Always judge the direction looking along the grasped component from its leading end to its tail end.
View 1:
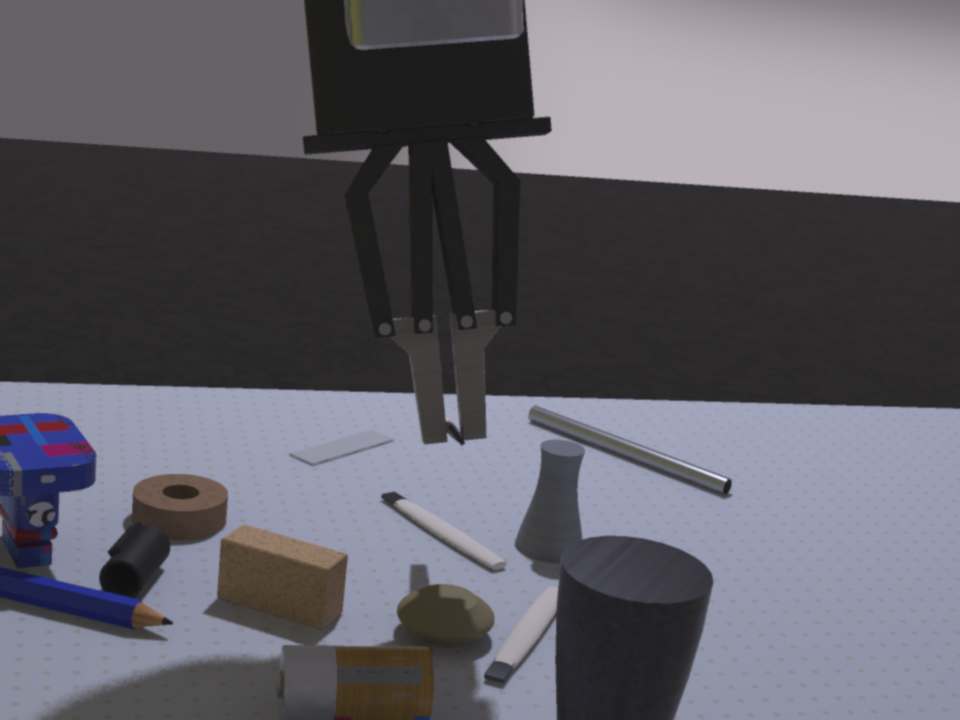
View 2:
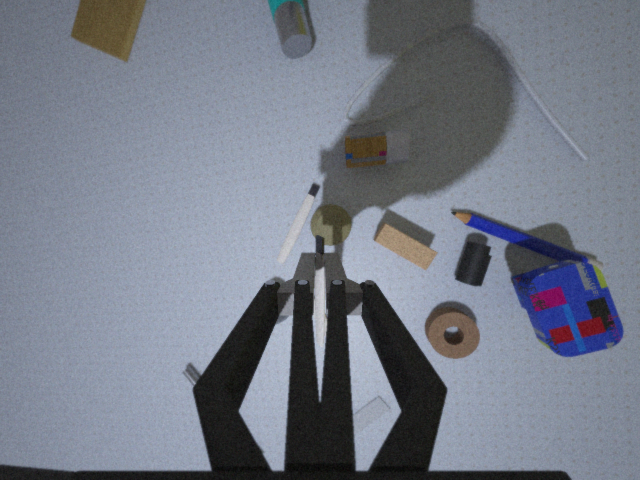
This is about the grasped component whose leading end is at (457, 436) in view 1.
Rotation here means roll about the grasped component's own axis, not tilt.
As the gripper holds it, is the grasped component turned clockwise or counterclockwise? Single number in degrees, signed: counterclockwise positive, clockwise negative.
31
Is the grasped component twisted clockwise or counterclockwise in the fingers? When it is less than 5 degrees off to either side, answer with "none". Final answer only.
counterclockwise
